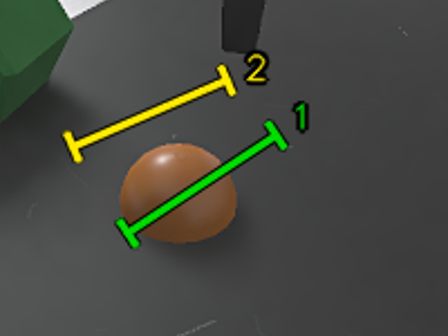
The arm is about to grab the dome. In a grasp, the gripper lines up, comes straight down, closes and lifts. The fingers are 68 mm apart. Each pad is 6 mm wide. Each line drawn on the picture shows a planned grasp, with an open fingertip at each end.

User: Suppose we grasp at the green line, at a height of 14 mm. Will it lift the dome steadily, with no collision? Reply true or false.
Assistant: false
